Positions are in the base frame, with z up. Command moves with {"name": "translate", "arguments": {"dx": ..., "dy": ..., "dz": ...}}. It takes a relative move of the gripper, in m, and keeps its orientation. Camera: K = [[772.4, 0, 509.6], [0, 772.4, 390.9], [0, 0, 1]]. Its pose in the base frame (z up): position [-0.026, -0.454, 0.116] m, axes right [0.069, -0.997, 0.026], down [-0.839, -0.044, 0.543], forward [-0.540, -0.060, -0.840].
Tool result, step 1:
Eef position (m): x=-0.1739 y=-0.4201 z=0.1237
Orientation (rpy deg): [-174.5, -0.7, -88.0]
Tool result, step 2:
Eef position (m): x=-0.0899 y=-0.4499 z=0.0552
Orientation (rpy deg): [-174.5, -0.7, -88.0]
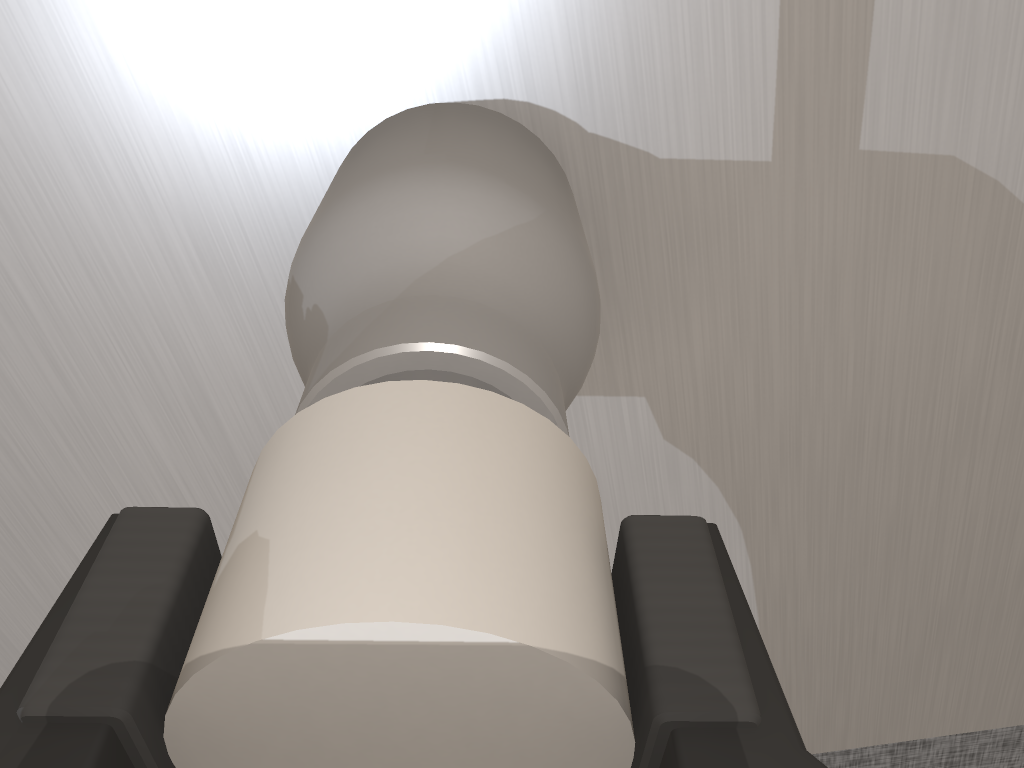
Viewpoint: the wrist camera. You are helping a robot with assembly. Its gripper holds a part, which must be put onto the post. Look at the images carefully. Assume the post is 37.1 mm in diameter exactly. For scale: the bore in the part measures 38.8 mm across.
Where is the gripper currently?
x=-0.0899 y=-0.4499 z=0.0552
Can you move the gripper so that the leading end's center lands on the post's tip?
{"name": "translate", "arguments": {"dx": -0.0001, "dy": 0.0002, "dz": -0.0091}}
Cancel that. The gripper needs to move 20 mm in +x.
{"name": "translate", "arguments": {"dx": 0.0200, "dy": 0.0000, "dz": 0.0000}}
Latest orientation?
[-174.5, -0.7, -88.0]
